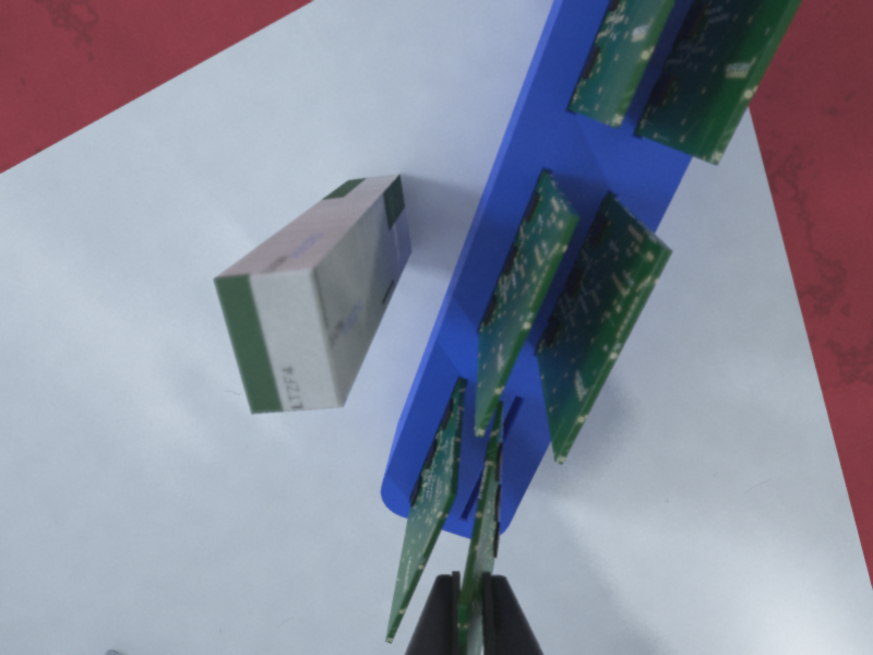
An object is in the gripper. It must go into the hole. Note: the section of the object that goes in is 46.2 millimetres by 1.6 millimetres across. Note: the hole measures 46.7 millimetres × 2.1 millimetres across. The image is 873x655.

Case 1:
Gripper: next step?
Swing the object's back end 8 degrees to the right and 9 degrees nearer to the camera, pivoting on its leading end. Roll it 19 degrees clockwise, as seen from its back end. Move the object 2.5 mm to the left and 8.8 mm further from the camera. Then push it straight in.
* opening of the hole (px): [489, 461]
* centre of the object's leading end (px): [498, 466]
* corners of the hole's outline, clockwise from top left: [515, 396], [522, 398], [466, 520], [460, 518]
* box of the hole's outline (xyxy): [460, 396, 522, 520]
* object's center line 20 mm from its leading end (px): [488, 526]
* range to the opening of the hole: 18.4 cm
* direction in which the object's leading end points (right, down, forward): [0.20, -0.52, 0.83]
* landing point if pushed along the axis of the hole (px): [498, 436]
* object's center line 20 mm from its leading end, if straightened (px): [500, 517]
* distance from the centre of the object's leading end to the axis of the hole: 9.2 mm
